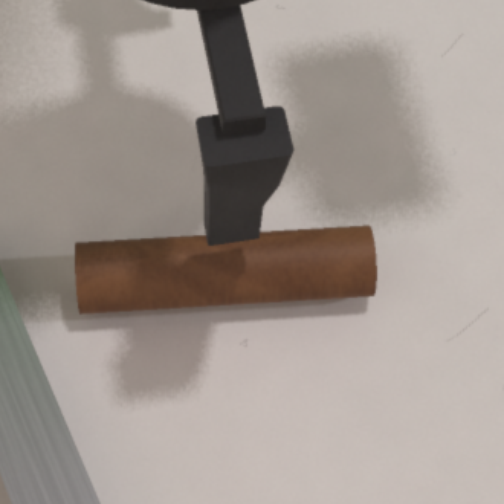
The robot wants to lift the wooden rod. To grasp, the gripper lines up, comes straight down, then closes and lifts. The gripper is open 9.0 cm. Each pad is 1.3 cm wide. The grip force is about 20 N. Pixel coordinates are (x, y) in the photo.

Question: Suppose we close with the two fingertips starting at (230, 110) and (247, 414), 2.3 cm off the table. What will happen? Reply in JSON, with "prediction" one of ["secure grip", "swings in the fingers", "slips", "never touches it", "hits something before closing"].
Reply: {"prediction": "never touches it"}
